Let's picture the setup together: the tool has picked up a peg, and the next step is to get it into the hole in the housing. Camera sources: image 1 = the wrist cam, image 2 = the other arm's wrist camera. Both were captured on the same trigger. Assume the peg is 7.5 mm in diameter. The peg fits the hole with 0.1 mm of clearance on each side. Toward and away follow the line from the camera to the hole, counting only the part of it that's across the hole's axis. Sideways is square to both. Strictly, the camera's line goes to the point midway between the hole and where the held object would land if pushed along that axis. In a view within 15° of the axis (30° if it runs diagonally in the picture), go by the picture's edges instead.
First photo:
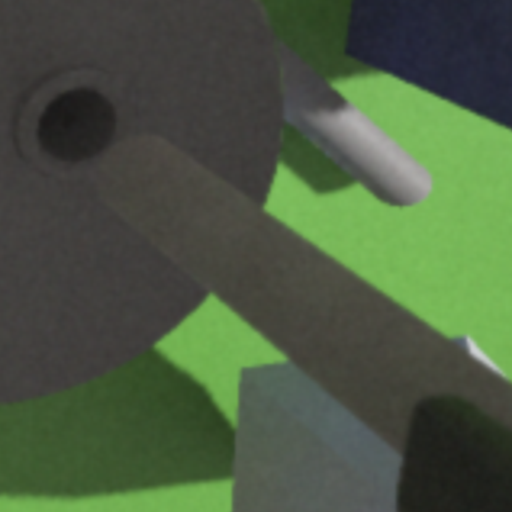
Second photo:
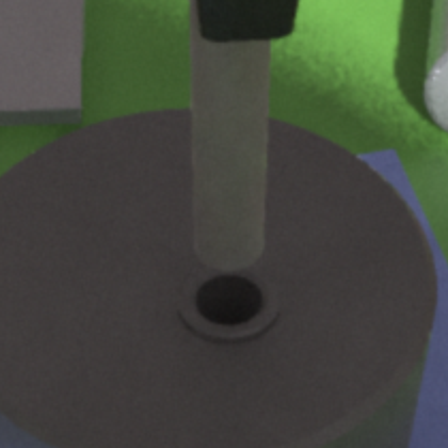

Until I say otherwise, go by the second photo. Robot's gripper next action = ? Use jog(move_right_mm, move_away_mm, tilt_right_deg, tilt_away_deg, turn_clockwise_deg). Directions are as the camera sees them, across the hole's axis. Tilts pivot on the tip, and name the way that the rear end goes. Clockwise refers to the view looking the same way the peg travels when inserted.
jog(0.1, 0.0, 0, 0, 0)
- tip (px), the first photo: (137, 173)
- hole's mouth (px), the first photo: (81, 128)
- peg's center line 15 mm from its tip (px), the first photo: (277, 281)
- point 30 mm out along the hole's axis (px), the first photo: (364, 348)
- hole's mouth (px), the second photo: (229, 295)
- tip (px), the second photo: (228, 245)
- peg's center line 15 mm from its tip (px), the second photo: (229, 137)
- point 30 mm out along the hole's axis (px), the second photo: (230, 79)
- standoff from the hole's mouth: 8.0 mm
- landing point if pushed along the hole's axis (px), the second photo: (228, 296)
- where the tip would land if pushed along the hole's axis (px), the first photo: (81, 129)

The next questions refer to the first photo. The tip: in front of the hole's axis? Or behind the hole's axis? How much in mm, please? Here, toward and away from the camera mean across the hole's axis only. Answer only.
0.1 mm behind
